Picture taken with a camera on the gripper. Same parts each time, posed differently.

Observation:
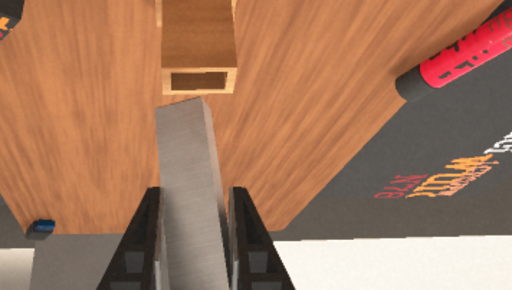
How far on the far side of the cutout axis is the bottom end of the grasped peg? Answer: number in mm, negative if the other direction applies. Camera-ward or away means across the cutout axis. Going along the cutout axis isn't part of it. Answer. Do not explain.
3.6
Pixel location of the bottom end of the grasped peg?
(182, 106)
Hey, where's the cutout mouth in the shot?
(198, 81)

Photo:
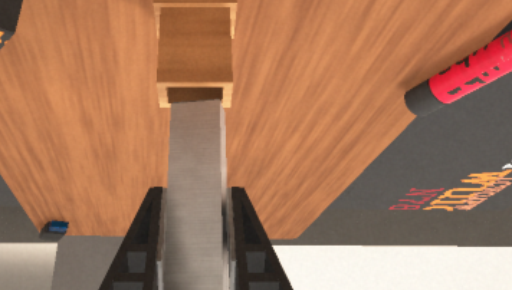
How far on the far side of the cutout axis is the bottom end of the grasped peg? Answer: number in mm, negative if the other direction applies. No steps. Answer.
1.9
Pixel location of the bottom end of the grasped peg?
(198, 105)
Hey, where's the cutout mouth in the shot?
(194, 95)

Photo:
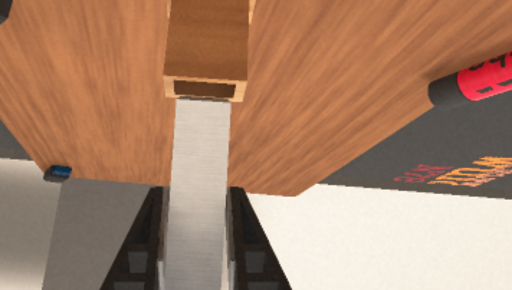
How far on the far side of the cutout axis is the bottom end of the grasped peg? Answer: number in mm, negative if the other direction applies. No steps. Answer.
2.2
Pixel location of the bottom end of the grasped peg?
(204, 97)
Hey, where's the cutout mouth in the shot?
(204, 89)
